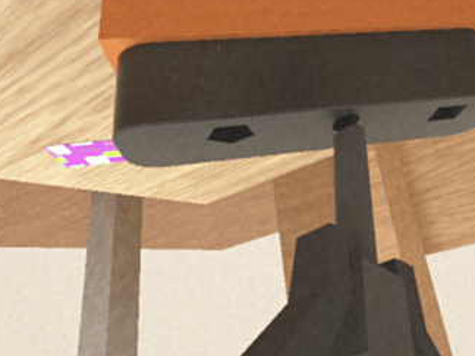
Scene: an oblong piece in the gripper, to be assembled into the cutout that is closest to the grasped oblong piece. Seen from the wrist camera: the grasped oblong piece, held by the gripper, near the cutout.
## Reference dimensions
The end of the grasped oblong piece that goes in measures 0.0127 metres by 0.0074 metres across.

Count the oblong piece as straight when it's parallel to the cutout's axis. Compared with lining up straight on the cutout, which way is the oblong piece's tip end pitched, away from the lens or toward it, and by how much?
Away from the lens, 19°
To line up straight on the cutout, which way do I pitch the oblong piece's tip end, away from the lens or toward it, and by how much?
Toward the lens, 19°
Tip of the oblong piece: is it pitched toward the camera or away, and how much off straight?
Away, 19°
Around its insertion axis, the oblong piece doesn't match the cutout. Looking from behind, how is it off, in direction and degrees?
Clockwise by 39°
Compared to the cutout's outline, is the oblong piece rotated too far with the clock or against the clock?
with
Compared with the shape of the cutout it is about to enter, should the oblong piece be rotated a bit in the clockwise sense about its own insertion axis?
No
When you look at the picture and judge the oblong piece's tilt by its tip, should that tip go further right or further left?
The tip should go further left.
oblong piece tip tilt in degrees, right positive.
7
